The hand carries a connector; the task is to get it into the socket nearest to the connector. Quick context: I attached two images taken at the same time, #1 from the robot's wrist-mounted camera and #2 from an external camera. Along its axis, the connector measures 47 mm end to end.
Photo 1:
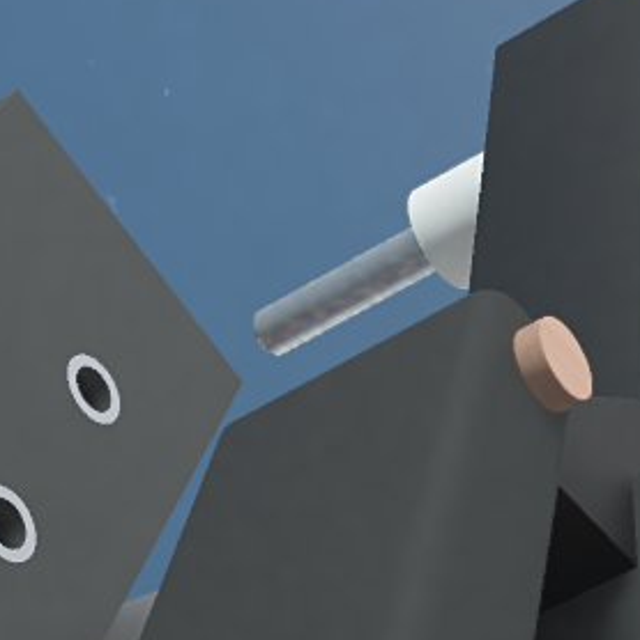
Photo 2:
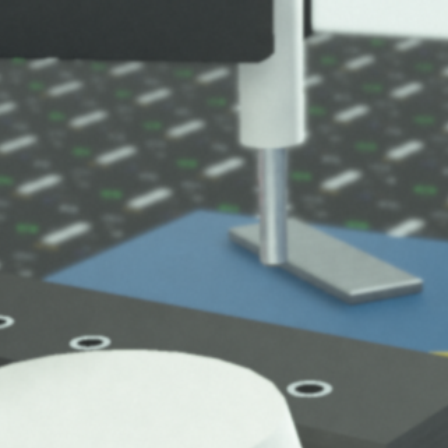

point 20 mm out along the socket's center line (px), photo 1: (276, 287)
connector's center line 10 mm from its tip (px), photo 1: (361, 282)
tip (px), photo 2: (274, 263)
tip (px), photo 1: (264, 335)
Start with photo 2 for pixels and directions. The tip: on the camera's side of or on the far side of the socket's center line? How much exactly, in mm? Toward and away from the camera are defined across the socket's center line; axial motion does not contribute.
1.1 mm to the far side
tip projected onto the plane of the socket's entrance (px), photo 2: (276, 387)
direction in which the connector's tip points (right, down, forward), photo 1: [-0.83, 0.46, 0.32]
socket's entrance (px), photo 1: (93, 389)
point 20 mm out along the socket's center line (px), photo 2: (307, 257)
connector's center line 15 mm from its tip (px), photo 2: (272, 161)
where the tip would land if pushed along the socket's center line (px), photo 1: (88, 432)
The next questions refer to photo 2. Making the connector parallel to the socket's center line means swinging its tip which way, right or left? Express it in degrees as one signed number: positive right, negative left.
0.0
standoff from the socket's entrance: 18.9 mm
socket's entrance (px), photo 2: (309, 389)
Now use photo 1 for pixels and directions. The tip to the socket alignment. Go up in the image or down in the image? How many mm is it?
3.0 mm up
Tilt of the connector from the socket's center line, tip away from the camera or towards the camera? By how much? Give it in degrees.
0.0°
